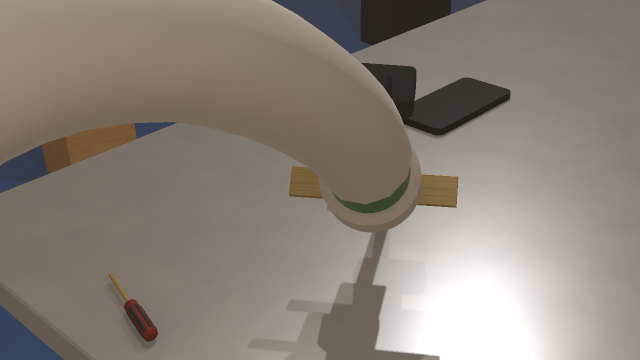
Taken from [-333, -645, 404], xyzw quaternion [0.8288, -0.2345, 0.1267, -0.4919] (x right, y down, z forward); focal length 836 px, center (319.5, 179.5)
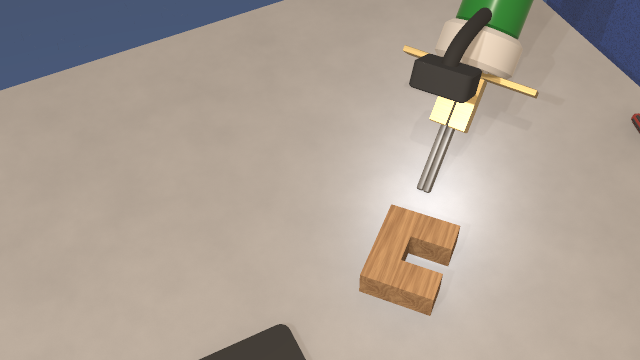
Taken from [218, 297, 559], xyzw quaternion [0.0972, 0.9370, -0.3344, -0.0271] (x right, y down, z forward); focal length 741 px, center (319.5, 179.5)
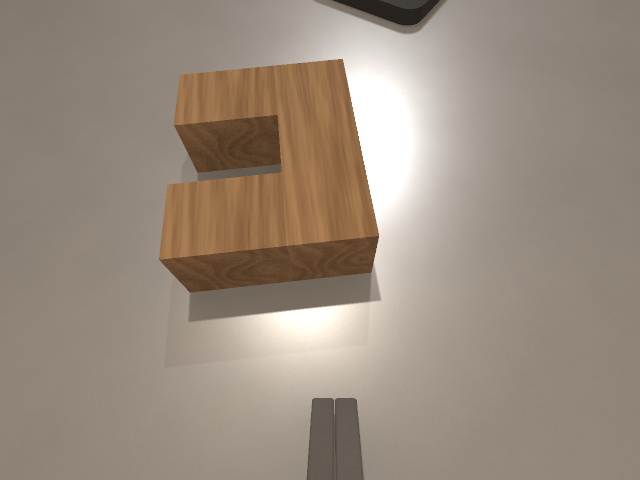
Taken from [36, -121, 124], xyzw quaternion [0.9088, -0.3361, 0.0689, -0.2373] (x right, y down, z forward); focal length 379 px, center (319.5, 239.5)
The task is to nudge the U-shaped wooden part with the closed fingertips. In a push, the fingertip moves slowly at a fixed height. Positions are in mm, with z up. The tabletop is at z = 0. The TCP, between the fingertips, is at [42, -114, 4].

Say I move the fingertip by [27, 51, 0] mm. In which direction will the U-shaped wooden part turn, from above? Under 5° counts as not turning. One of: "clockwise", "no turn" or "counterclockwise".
no turn

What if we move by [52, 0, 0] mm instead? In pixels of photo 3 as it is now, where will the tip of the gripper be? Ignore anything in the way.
[454, 297]

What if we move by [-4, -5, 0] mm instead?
[333, 435]
